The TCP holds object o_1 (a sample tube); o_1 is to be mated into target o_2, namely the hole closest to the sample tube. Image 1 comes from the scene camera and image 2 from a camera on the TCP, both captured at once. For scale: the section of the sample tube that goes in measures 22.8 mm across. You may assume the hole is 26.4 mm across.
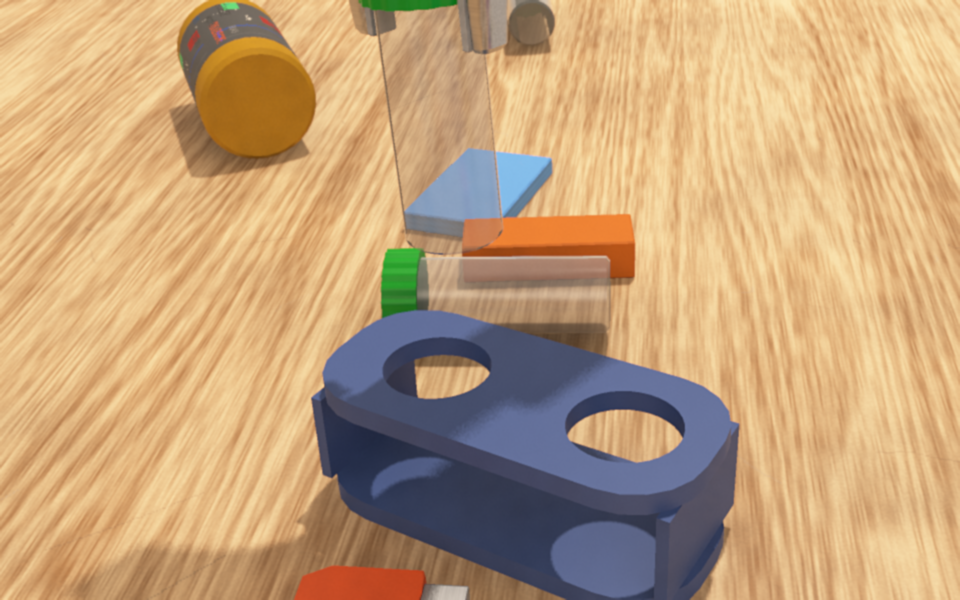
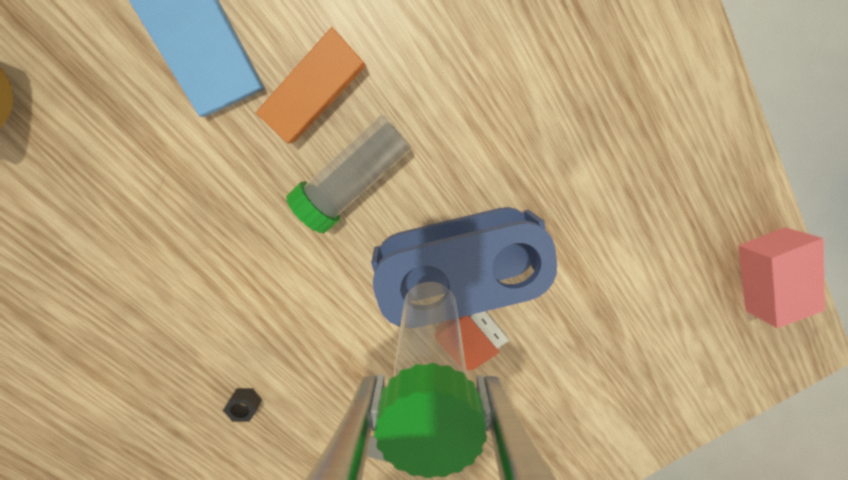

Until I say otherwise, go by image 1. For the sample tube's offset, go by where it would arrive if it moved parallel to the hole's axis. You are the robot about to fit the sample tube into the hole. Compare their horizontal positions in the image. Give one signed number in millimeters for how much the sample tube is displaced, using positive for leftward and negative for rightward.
-6.6 mm
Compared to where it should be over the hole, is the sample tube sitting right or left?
right
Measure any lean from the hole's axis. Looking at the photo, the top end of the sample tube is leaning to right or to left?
left
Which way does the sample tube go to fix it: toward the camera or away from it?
Toward the camera, 5.9 mm.
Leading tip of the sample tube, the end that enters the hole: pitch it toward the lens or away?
Away
